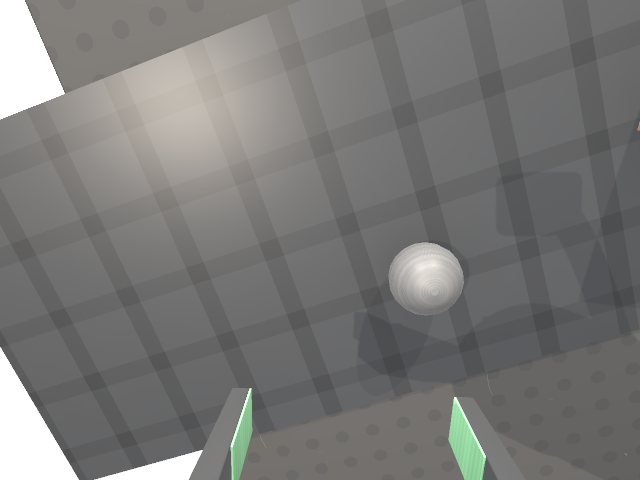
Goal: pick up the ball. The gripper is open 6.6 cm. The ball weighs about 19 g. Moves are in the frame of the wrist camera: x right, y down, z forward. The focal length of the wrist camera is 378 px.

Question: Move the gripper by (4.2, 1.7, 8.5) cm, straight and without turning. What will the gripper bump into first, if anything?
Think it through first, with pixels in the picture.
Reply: Path of the gripper's tip: (351, 414) to (414, 374)
Height above the table: 10.8 cm to 2.9 cm
Nothing is in the way.
Answer: Nothing
